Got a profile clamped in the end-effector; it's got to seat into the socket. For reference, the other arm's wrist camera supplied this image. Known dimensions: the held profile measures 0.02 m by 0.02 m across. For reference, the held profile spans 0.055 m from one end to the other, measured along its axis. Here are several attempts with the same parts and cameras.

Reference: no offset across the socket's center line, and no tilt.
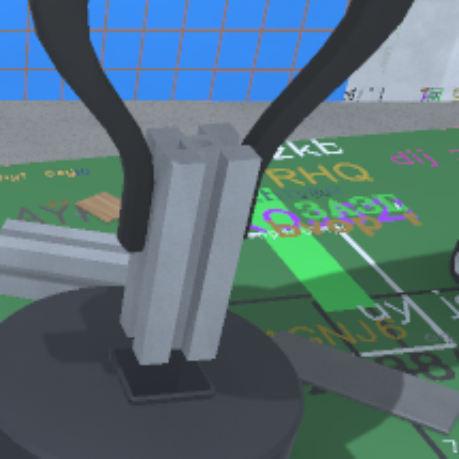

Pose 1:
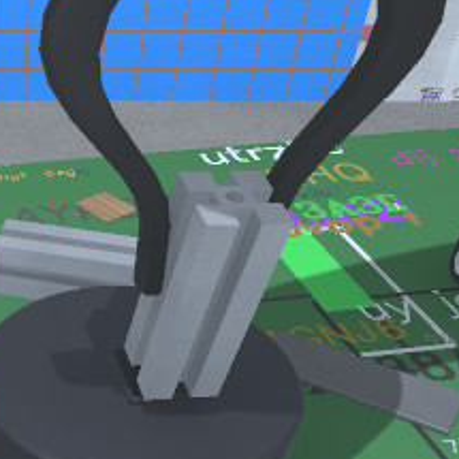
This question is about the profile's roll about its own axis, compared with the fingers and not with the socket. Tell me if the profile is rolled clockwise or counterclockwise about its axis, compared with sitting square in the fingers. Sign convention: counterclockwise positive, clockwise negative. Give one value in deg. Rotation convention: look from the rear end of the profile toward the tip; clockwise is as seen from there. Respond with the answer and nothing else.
0
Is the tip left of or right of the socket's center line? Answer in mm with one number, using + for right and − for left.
2.4
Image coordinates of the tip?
(169, 370)

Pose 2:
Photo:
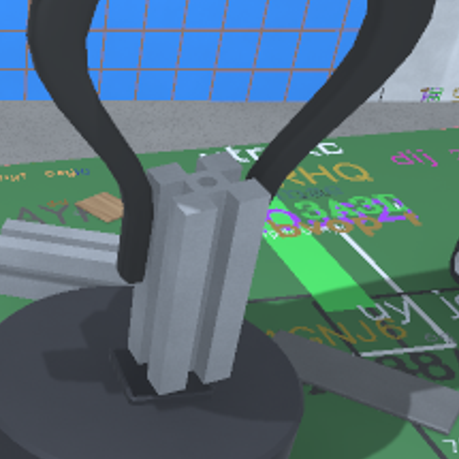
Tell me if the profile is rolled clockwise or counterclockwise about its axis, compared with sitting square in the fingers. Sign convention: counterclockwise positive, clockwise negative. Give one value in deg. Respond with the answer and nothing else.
9
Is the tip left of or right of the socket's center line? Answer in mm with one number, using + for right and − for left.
4.0
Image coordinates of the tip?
(177, 361)

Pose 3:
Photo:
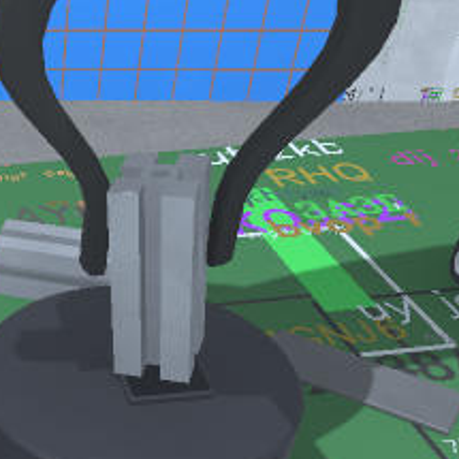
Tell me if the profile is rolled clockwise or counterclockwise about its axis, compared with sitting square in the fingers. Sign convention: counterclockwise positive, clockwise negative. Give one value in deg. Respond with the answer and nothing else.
-30
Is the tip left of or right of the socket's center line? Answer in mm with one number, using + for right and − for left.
-1.0
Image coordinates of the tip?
(159, 355)

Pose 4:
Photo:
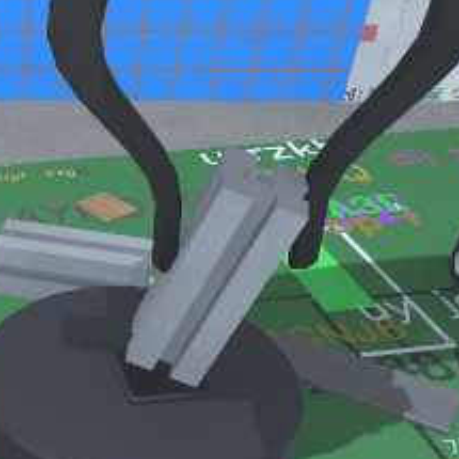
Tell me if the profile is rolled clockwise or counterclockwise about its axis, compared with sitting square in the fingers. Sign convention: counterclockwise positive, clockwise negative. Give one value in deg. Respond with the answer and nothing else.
-10
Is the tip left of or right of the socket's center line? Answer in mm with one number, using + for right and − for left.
0.0
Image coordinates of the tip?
(164, 350)

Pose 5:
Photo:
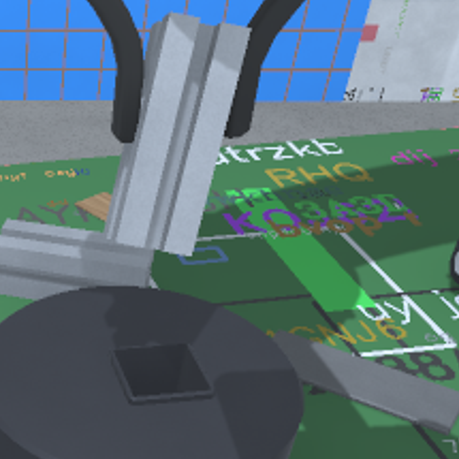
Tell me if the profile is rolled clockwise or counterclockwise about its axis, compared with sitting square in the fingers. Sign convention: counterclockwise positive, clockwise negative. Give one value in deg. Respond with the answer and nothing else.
-2
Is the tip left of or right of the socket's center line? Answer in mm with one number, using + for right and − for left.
-9.5
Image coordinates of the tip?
(145, 246)

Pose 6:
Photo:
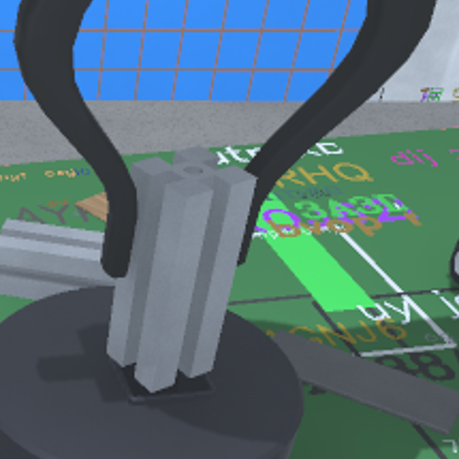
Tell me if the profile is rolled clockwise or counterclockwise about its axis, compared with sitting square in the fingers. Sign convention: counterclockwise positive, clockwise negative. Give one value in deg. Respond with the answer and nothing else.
21
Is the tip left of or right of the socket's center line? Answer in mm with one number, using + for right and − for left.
-1.1
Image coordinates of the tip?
(158, 361)

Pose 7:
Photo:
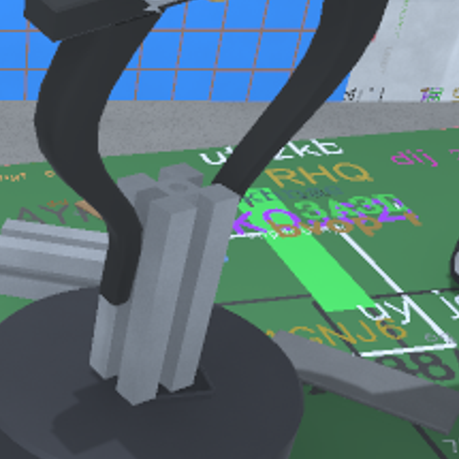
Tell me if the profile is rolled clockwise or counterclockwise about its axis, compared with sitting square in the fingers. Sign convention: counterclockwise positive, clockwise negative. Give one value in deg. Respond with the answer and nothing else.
0
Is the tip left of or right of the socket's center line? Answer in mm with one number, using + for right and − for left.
-5.2
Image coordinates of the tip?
(140, 374)
